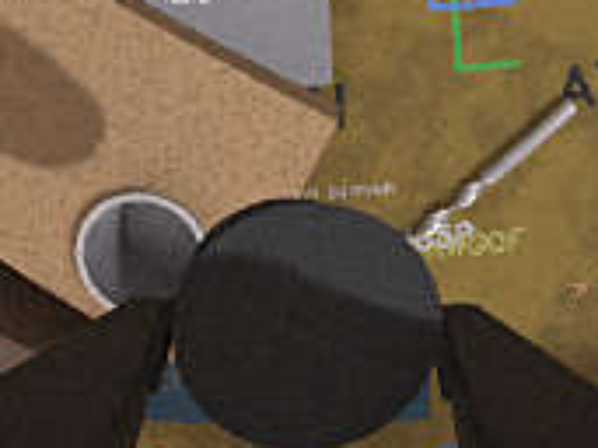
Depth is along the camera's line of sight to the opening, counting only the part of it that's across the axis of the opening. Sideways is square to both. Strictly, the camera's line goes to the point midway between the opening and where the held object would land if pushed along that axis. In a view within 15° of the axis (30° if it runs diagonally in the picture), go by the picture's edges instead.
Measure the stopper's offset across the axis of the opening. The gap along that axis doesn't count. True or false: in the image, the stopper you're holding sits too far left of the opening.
False
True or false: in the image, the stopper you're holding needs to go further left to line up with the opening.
True
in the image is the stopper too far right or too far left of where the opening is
too far right
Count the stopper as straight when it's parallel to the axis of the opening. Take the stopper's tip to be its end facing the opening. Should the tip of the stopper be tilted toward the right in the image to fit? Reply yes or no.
yes
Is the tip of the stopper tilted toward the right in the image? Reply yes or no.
no
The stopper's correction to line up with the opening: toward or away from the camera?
Away
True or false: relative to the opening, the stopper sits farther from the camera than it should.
False
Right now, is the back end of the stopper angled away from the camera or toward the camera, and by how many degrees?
Toward the camera, 12 degrees
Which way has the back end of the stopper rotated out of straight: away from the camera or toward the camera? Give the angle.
Toward the camera, 12°
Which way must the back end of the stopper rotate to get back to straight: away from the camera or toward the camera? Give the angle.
Away from the camera, 12°
